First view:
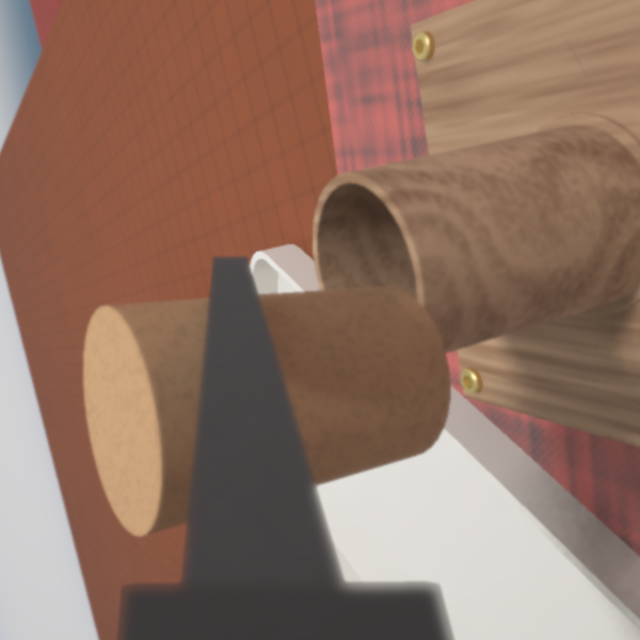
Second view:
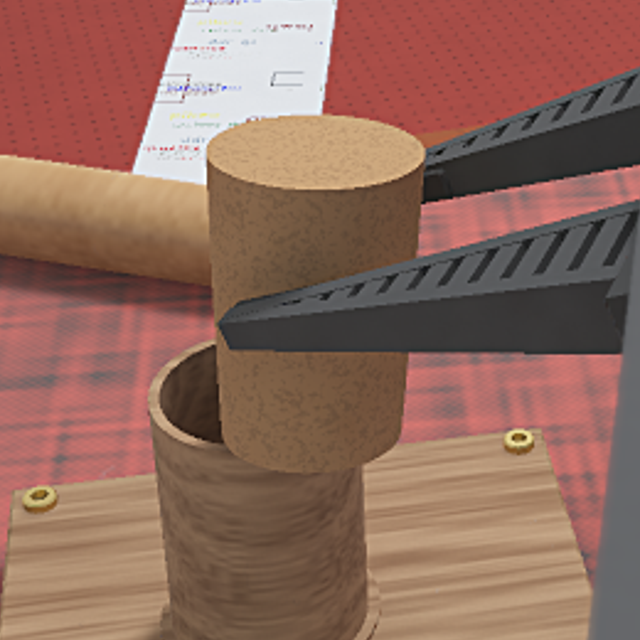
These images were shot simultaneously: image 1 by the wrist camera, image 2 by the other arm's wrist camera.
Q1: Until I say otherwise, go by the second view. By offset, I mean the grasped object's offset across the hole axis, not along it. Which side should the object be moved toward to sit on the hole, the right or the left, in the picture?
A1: left
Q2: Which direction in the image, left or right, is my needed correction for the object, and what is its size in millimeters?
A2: Left, 8.4 mm
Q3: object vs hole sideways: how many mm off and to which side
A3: 8.4 mm, right
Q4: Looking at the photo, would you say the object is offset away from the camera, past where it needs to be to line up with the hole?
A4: No
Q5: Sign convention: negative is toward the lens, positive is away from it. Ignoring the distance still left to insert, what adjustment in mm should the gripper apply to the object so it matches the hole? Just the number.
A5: 14.9
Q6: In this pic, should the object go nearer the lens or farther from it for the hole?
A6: Farther
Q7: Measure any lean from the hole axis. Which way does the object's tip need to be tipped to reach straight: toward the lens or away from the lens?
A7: Away from the lens, by 8°.
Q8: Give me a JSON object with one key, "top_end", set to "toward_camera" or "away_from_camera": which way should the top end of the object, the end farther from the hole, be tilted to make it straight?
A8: {"top_end": "toward_camera"}
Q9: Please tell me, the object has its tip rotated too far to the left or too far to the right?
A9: Too far to the left.
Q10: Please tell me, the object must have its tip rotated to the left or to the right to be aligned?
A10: To the right.
